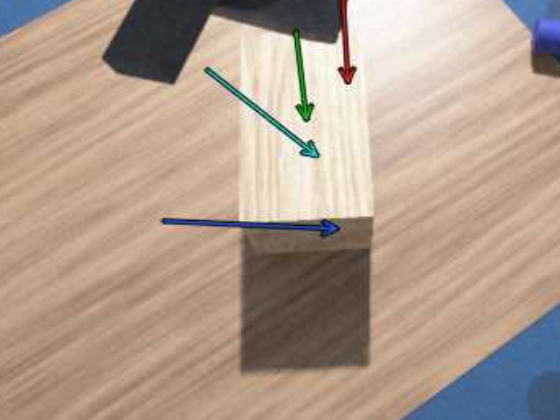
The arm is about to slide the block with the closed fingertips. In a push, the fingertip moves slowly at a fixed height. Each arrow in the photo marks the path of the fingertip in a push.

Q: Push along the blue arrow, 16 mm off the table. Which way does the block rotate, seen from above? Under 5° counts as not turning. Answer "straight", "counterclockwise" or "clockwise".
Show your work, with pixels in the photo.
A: The push goes from (163, 221) to (336, 228).
In the photo, it goes mostly right.
The center of mass is at (308, 144). Projected to the push's height, it's at (309, 152).
The push's line passes below the center of mass.
Pushing right, below the center of mass, turns it counterclockwise.
Answer: counterclockwise
